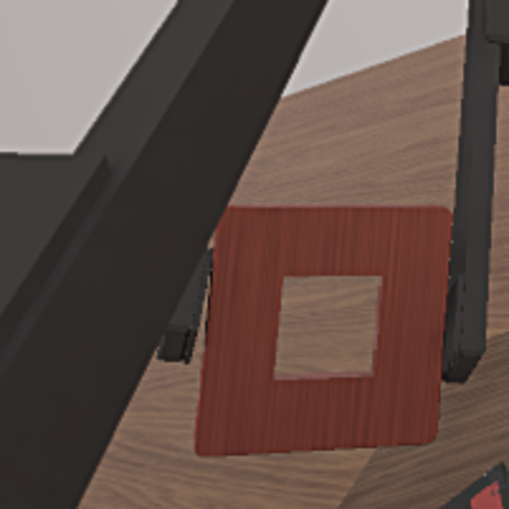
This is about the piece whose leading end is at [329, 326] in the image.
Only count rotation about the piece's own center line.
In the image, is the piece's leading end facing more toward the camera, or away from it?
Toward

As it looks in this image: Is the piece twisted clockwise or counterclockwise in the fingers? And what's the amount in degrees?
Counterclockwise, 6°
